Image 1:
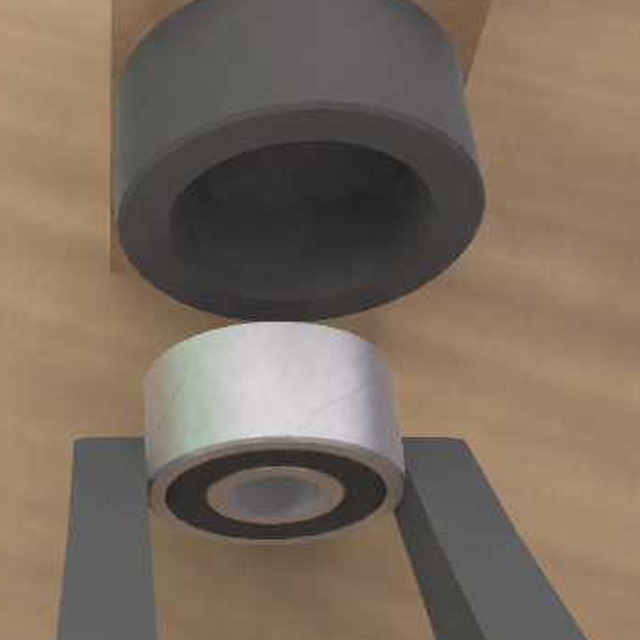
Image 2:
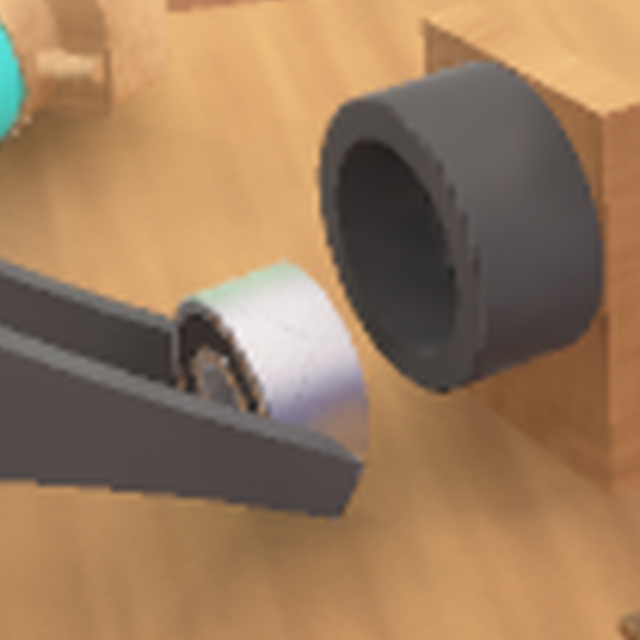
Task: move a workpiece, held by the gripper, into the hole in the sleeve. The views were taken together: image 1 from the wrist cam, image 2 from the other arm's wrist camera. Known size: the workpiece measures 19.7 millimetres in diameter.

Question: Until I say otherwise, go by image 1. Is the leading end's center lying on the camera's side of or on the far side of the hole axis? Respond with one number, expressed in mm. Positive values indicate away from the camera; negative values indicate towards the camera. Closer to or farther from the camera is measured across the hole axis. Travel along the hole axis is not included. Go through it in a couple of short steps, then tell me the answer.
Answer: Image 1: leading end at (267, 384), hole at (299, 226)
Image 2: leading end at (314, 364), hole at (395, 247)
Let g be the gap along the axis, d the offset away from image 1's camera, and s the offset to the right in image 1
s ≈ -3.6 mm
In image 1 it looks 12.3 mm out along the axis: 0.81 g + 0.59 d + 0.01 s = 12.3
In image 2 it looks 7.7 mm across the axis (down is positive): 0.93 d + 0.38 s = 7.7
Solving: g = 8.1 mm, d = 9.8 mm
So: 9.8
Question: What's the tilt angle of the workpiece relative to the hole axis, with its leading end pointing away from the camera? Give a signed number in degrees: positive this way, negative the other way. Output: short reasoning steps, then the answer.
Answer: Leading end at (267, 384)
10 mm back along its center line: (275, 502)
If it were straight, that would be at (277, 500)
The difference has a component of 2.0 px away from the camera
At about 5.84 px/mm, that's 2.0 / 5.84 = 0.3 mm
Its back end leans asin(0.3 / 10) = 2° that way, so its leading end points towards the camera
So: -2
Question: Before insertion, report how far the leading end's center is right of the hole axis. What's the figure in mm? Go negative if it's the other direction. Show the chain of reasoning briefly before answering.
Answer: Leading end at (267, 384), hole at (299, 226)
Gap along the axis ≈ 8.1 mm
Pushed straight in, it lands at (261, 300)
Its miss has a component of 45.3 px left
Scale that way ≈ 12.59 px/mm
Offset = 45.3 / 12.59 = 3.6 mm
So: -3.6
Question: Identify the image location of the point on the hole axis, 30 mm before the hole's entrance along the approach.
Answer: (339, 599)
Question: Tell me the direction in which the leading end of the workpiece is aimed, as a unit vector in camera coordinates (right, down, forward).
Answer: [0.01, -0.82, 0.57]
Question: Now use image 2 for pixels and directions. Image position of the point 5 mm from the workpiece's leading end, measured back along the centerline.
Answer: (266, 383)
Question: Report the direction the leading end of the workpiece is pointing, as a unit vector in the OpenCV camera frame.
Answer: [0.82, -0.30, 0.49]
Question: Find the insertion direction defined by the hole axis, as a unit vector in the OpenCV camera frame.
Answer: [0.81, -0.27, 0.52]
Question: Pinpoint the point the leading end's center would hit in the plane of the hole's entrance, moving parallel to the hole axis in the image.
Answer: (390, 336)
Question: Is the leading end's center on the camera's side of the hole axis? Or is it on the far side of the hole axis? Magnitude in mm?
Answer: Far side, 7.2 mm
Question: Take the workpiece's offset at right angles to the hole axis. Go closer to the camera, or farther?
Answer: Closer.
